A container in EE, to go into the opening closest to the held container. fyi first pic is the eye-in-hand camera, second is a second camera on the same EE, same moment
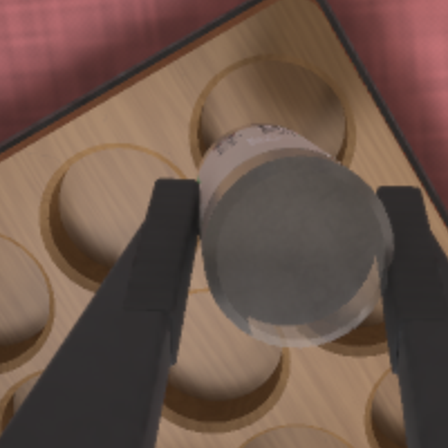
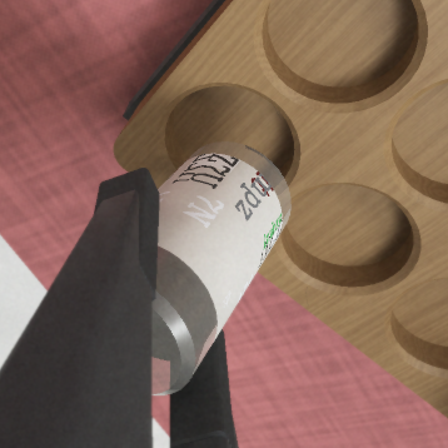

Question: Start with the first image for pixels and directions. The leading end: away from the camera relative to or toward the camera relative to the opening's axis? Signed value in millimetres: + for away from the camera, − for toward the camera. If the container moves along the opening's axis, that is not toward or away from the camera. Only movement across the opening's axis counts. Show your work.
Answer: The first image: leading end at [260, 187], opening at [272, 136]
The second image: leading end at [237, 190], opening at [226, 148]
Let g be the gap along the axis, d the offset away from the first image's camera, and s the offset to the right in the first image
s ≈ -2.1 mm
In the first image it looks 12.0 mm out along the axis: 0.26 g + 0.96 d + 0.02 s = 12.0
In the second image it looks 9.4 mm out along the axis: 0.54 g - 0.49 d - 0.69 s = 9.4
Solving: g = 21.0 mm, d = 6.9 mm
Answer: +6.9
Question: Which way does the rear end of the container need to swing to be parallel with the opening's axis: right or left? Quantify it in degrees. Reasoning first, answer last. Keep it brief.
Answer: Leading end at [260, 187]
50 mm back along its center line: [290, 237]
If it were straight, that would be at [252, 282]
The difference has a component of 34.9 px right
At about 5.81 px/mm, that's 34.9 / 5.81 = 6.0 mm
Its rear end leans asin(6.0 / 50) = 7° that way, so its leading end points left
Answer: left, 7 degrees
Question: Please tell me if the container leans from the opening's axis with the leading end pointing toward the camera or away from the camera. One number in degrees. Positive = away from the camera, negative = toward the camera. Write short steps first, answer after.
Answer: Leading end at [260, 187]
50 mm back along its center line: [290, 237]
If it were straight, that would be at [252, 282]
The difference has a component of 45.4 px toward the camera
At about 5.46 px/mm, that's 45.4 / 5.46 = 8.3 mm
Its rear end leans asin(8.3 / 50) = 10° that way, so its leading end points away from the camera
Answer: +10
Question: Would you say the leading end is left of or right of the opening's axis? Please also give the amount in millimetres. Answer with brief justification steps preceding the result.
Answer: Leading end at [260, 187], opening at [272, 136]
Gap along the axis ≈ 20.8 mm
Pushed straight in, it lands at [262, 161]
Its miss has a component of 8.2 px left
Scale that way ≈ 3.88 px/mm
Offset = 8.2 / 3.88 = 2.1 mm
Answer: left, 2.1 mm
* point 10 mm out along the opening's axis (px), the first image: [271, 147]
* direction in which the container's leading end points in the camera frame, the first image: [-0.11, -0.02, 0.99]
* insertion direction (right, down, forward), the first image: [0.02, -0.18, 0.98]
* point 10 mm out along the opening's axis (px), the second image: [219, 166]
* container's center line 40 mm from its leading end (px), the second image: [170, 275]
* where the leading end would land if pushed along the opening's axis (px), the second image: [250, 151]
